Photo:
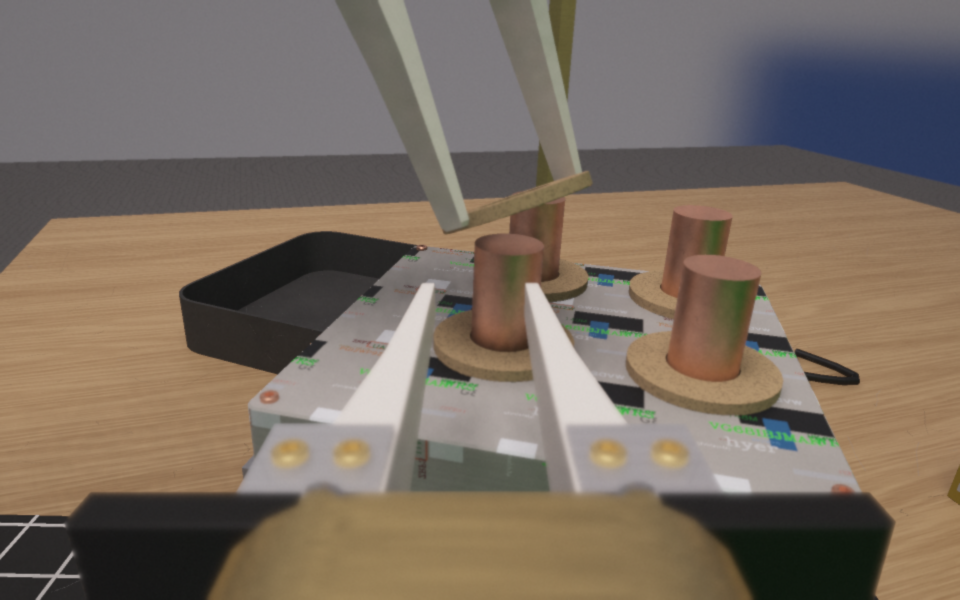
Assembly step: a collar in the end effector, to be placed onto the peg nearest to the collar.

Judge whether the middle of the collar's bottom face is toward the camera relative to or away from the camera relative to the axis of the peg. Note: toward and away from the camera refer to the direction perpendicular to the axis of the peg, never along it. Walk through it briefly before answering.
Lower end at (517,209), peg at (509,243)
Gap along the axis ≈ 12.5 mm
Pushed straight on, it lands at (515,247)
Its miss has a component of 3.6 px toward the camera
Scale that way ≈ 0.98 px/mm
Offset = 3.6 / 0.98 = 3.7 mm
So: Toward
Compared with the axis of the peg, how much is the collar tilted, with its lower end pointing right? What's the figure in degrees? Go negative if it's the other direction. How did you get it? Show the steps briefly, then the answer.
Lower end at (517,209)
10 mm back along its center line: (507,177)
If it were straight, that would be at (519,176)
The difference has a component of 12.2 px left
At about 3.29 px/mm, that's 12.2 / 3.29 = 3.7 mm
Its top leans asin(3.7 / 10) = 22° that way, so its lower end points right
So: 22
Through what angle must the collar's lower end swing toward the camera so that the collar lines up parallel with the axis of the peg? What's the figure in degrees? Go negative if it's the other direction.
-12
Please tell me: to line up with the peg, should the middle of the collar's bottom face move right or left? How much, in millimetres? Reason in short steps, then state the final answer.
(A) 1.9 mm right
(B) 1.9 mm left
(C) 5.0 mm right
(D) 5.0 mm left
Lower end at (517,209), peg at (509,243)
Gap along the axis ≈ 12.5 mm
Pushed straight on, it lands at (515,247)
Its miss has a component of 6.0 px right
Scale that way ≈ 3.14 px/mm
Offset = 6.0 / 3.14 = 1.9 mm
So: B
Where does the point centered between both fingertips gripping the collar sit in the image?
(517,205)
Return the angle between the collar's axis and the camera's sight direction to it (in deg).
88
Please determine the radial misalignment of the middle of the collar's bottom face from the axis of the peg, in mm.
4.1
